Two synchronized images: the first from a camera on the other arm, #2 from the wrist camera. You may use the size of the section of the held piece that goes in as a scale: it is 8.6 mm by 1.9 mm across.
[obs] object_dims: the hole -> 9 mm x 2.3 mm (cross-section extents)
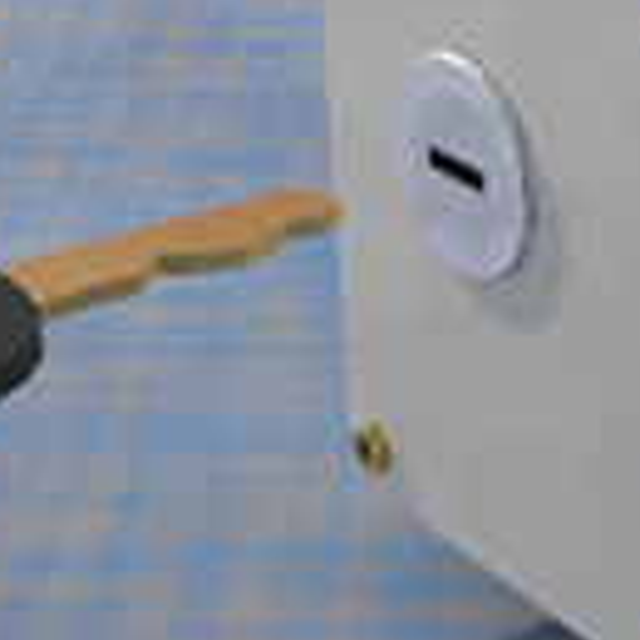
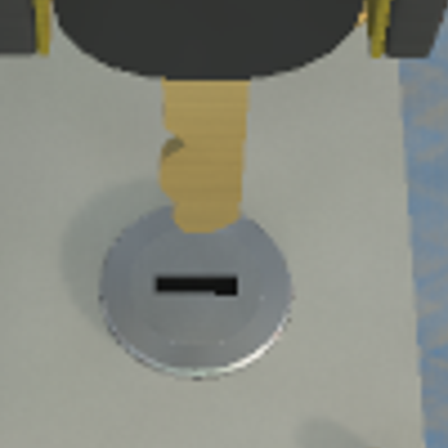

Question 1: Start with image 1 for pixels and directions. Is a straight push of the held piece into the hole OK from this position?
Yes. It's lined up and straight, so push it straight in.
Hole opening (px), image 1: (456, 169)
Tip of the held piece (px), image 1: (334, 206)
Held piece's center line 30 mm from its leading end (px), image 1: (22, 295)
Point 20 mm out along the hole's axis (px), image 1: (268, 223)
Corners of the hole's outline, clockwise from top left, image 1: (428, 143), (485, 173), (486, 197), (429, 166)
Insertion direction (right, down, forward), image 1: [0.78, -0.34, 0.53]
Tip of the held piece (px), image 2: (197, 225)
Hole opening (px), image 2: (195, 285)
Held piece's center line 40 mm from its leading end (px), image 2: (206, 11)
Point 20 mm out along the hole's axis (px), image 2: (200, 195)
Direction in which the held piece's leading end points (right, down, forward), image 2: [0.04, 0.57, 0.82]
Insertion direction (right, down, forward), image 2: [0.03, 0.56, 0.82]
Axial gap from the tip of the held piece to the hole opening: 13.4 mm
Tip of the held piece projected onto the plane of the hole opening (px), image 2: (194, 284)
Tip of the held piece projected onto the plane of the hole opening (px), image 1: (458, 171)
